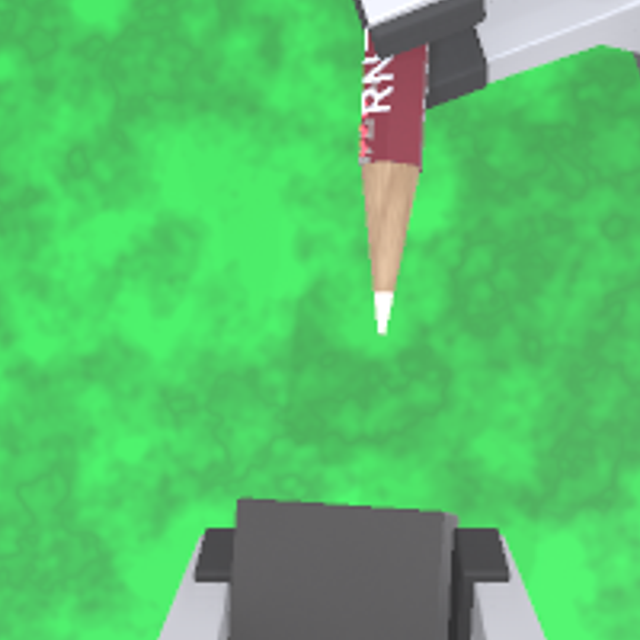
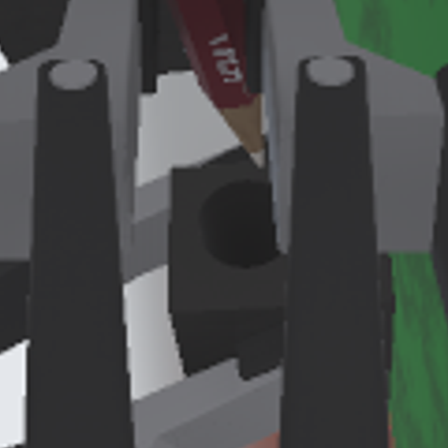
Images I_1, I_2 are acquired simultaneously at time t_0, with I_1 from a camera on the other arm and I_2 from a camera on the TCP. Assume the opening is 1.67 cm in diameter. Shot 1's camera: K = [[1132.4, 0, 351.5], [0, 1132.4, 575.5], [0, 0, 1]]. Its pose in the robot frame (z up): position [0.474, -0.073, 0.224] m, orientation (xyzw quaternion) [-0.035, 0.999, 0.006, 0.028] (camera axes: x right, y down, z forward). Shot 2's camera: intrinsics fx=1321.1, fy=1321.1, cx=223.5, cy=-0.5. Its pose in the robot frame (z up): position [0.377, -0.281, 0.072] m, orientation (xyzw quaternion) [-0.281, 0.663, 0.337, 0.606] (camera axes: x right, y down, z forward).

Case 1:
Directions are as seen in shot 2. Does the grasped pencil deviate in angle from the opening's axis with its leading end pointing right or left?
right

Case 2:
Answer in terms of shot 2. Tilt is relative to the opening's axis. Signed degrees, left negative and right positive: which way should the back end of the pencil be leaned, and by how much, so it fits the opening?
+7°

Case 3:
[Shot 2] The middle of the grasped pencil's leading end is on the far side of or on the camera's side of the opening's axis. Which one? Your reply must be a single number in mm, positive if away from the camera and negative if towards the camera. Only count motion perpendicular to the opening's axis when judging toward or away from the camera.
-4
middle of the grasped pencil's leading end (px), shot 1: [381, 333]
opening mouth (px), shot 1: [342, 505]
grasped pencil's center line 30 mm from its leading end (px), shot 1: [393, 113]
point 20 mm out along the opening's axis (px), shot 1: [351, 363]
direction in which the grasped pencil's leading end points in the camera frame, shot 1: [-0.05, 0.98, 0.17]
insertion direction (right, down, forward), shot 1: [-0.07, 1.00, 0.05]
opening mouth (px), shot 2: [246, 223]
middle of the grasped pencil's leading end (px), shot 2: [260, 164]
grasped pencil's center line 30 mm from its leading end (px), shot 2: [223, 53]
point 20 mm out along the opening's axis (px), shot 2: [238, 162]
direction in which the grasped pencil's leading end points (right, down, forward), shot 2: [0.19, 0.60, 0.78]
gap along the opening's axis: 25 mm
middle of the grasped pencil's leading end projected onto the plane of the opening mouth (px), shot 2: [268, 240]
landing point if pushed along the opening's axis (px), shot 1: [369, 507]

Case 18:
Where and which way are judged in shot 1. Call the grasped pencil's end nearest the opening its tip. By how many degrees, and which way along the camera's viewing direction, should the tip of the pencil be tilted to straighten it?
7° toward the camera
